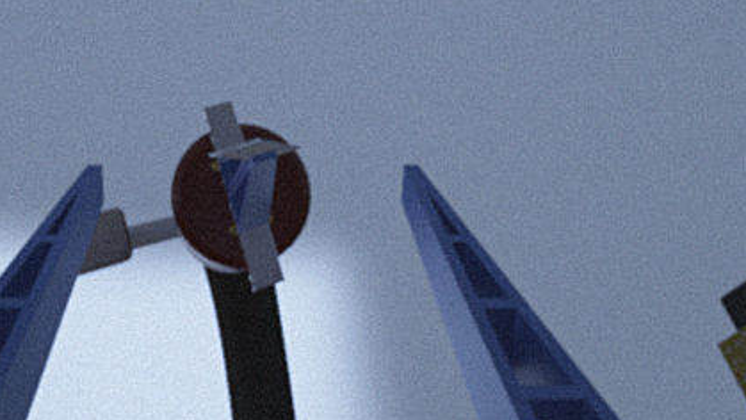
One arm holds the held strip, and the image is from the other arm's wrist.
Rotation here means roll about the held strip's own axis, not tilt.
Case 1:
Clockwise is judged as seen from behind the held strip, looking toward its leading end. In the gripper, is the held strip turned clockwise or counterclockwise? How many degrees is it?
counterclockwise, 2°
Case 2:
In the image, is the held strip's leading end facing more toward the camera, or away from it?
toward
